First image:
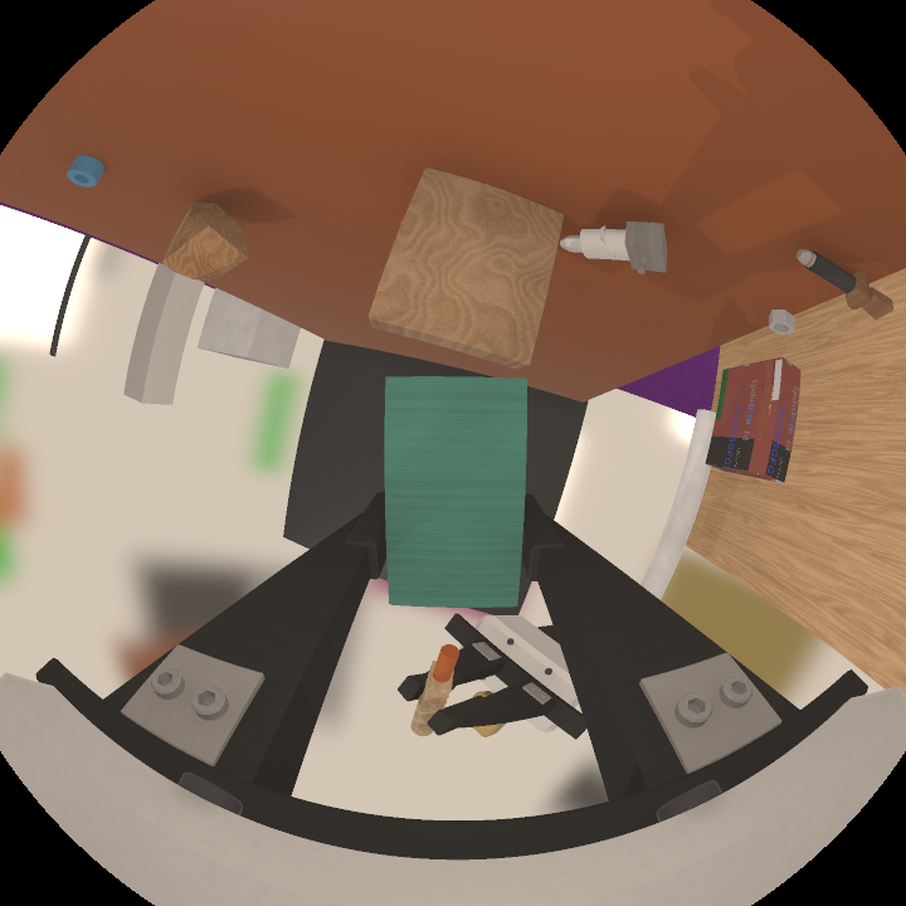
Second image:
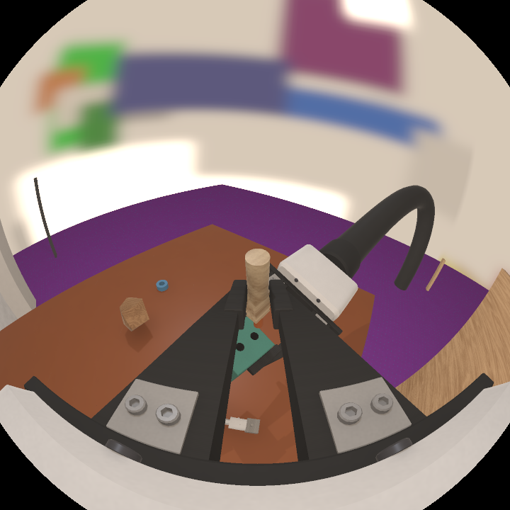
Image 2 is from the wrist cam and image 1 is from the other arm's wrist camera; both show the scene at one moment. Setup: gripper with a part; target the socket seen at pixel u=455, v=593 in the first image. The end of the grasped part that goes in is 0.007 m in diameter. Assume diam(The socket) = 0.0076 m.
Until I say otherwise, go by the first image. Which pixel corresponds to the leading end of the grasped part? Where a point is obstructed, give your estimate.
(450, 651)
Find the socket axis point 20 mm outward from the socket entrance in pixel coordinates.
(454, 644)
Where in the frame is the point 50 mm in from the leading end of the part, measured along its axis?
(428, 711)
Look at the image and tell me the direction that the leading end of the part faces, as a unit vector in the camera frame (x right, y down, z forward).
[0.20, -0.93, -0.31]
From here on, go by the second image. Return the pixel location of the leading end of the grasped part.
(258, 324)
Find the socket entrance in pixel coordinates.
(254, 336)
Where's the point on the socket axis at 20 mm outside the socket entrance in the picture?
(262, 326)
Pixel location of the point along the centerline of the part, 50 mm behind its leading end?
(257, 281)
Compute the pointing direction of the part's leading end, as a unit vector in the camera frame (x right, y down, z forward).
[0.02, 0.74, 0.68]
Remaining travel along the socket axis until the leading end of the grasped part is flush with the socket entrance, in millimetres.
27 mm
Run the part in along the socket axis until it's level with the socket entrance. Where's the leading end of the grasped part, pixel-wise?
(248, 338)
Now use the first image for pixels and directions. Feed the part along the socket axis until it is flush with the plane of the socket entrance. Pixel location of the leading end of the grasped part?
(451, 585)
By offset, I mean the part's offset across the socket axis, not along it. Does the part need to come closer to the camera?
Yes.
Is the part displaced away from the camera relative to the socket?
Yes
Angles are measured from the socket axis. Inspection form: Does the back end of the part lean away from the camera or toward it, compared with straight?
The back end leans 14.5° away from the camera.
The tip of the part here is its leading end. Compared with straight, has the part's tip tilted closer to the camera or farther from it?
Closer to the camera.
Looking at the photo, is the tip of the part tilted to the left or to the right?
To the right.
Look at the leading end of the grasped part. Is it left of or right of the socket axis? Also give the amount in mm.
left, 2 mm
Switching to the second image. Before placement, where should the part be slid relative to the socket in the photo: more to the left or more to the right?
It should be slid more to the right.
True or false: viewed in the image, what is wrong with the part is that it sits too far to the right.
False
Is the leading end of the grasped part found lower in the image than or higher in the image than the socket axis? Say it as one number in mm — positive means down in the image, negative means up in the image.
+3
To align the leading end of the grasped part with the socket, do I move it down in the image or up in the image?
up
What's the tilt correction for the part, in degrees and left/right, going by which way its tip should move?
18.2° left
